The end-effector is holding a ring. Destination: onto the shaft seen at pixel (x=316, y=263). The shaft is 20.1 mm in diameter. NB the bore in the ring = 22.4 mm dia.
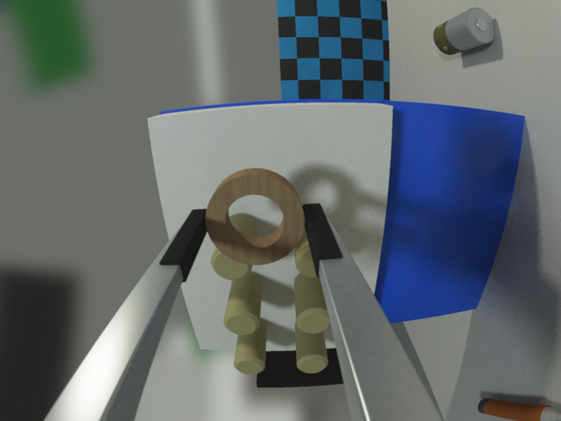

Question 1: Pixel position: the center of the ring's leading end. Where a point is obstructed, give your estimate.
(255, 212)
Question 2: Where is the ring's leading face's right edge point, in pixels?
(302, 210)
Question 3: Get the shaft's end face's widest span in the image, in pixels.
34 px
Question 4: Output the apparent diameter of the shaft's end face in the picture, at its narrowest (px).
28 px
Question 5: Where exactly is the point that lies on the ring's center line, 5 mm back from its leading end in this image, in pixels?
(255, 217)
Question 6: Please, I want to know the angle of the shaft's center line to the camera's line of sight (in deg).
35°
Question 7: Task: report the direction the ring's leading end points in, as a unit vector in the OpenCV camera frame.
[-0.03, -0.38, 0.93]
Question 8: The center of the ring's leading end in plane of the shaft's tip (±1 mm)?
No
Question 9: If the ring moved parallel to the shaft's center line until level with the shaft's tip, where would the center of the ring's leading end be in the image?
(256, 207)
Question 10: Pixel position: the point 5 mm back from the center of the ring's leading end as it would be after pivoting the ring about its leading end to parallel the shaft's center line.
(254, 218)
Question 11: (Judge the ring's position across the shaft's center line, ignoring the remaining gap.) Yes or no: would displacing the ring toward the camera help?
No
